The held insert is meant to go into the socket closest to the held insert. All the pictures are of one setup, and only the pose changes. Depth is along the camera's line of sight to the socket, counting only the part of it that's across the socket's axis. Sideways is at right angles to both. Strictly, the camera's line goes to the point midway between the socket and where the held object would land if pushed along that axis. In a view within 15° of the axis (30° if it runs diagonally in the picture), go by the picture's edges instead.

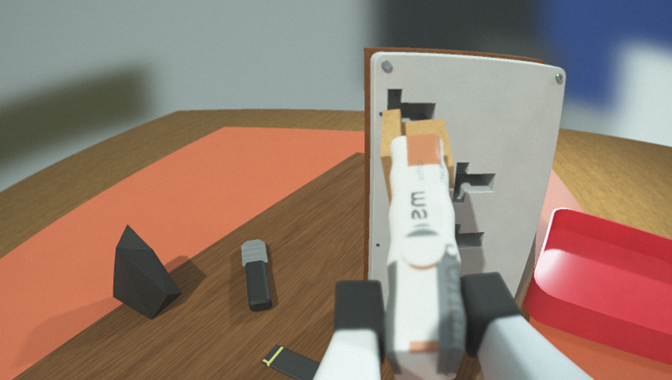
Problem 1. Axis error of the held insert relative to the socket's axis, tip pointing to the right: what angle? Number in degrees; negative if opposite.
6
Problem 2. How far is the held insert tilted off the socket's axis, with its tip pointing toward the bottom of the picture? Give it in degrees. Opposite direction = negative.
-20
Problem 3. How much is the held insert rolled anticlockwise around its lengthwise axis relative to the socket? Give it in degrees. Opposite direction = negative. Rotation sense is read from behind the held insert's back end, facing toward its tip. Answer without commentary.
10
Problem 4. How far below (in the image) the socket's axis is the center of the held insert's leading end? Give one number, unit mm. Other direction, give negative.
0.7
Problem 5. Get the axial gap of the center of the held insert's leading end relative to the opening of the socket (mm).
29.8

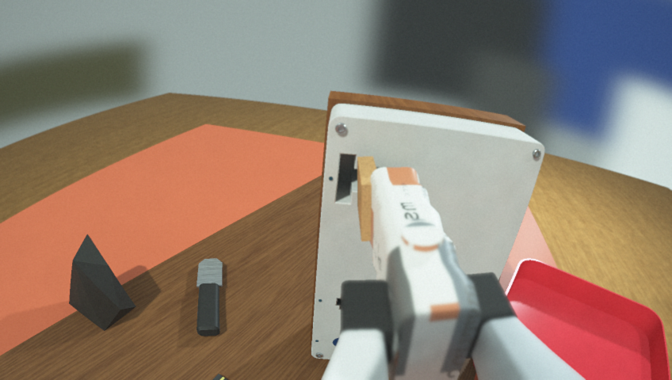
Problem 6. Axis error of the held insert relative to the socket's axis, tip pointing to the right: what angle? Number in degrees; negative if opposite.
-1
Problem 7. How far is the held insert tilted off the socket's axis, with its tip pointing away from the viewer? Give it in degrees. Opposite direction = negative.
-1
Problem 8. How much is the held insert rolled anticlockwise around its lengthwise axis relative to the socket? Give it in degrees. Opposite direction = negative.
7
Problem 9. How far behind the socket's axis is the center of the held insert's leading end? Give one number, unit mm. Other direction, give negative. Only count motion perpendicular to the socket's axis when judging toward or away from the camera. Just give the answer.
-0.6
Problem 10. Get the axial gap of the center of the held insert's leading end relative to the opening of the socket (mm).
4.1

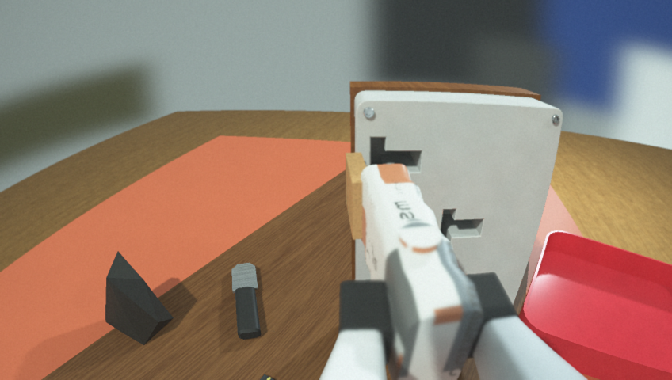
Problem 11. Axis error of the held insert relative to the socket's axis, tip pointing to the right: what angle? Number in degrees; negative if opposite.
-4
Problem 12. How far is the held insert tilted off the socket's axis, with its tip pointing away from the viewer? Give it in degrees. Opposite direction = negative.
-4
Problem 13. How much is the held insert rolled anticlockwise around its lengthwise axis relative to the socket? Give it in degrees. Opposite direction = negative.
0
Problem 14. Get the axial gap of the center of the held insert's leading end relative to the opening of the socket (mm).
11.0

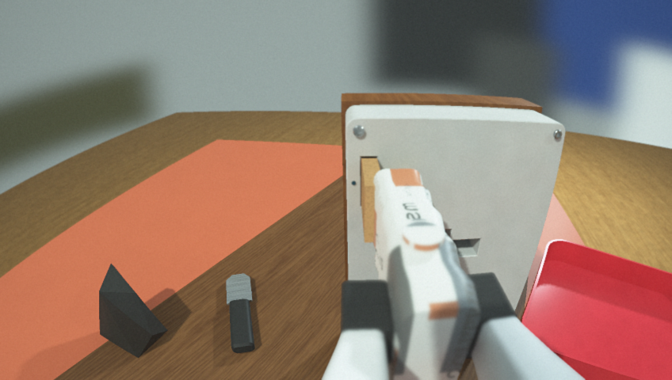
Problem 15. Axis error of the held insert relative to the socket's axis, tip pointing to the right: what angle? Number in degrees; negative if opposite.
0
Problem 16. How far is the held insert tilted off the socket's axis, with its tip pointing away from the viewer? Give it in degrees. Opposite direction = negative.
0
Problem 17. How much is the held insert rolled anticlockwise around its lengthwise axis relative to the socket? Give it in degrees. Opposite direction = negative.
0
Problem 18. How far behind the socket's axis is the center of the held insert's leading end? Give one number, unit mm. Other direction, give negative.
0.0
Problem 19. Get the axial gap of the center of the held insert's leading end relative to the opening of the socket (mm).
0.2

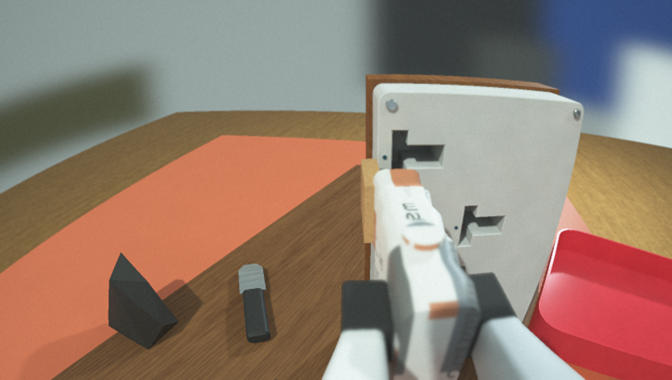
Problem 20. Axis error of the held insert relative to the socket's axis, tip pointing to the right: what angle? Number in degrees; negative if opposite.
0
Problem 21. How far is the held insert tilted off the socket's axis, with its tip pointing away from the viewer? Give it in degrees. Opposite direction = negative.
0
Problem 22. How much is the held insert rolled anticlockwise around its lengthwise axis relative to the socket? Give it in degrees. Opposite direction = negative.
0
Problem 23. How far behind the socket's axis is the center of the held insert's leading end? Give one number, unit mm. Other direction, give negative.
4.0
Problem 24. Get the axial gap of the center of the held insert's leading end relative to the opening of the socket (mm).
4.5

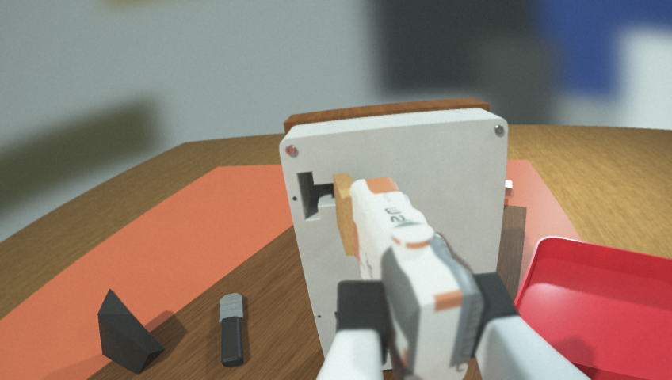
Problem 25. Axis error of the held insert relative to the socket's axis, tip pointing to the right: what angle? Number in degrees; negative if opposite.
-9
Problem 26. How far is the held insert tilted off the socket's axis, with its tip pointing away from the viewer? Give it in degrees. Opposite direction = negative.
2
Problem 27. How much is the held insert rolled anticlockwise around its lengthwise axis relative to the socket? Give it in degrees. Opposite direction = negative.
-3
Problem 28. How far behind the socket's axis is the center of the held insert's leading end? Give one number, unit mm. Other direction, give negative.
-3.0
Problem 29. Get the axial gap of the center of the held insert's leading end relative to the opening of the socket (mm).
6.1

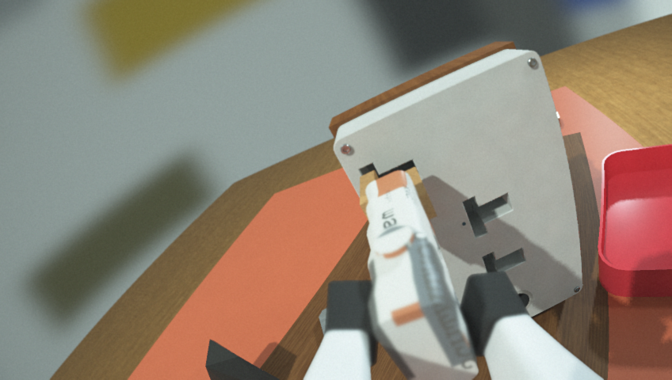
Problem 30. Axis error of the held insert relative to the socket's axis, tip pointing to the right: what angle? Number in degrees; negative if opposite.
0
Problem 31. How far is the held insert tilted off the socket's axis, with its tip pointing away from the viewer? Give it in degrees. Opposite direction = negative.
0
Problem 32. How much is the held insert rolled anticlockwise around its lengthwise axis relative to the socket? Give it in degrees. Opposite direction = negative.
0
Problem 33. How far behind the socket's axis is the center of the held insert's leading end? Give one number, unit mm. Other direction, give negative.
0.1
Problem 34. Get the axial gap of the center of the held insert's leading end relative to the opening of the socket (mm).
7.4

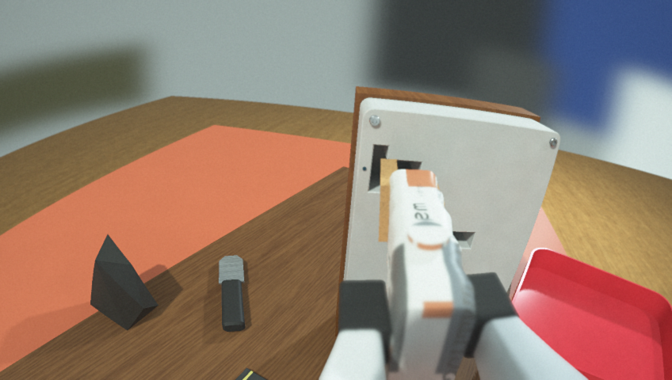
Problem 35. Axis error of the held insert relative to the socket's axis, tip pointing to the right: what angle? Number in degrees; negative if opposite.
5
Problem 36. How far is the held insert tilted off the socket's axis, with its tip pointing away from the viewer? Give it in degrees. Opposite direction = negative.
3
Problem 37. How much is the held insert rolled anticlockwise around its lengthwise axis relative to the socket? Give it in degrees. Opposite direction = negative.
5
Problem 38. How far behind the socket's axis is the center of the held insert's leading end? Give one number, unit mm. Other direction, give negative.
2.0
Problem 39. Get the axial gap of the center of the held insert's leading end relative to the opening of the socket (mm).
13.1
